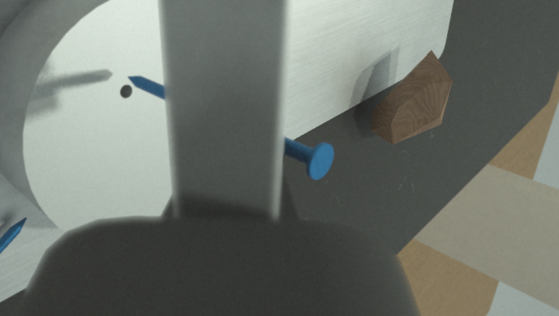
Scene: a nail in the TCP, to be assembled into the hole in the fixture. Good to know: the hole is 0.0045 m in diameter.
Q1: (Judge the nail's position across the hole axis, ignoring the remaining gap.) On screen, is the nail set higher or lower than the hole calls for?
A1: higher
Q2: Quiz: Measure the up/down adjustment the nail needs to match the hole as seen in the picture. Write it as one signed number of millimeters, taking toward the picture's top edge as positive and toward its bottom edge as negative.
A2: -4.3 mm
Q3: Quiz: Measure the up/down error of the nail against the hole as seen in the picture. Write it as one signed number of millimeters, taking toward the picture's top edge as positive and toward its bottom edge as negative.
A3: +4.3 mm
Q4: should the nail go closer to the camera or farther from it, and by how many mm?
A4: farther from the camera, 5.2 mm
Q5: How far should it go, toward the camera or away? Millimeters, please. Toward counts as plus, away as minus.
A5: -5.2 mm
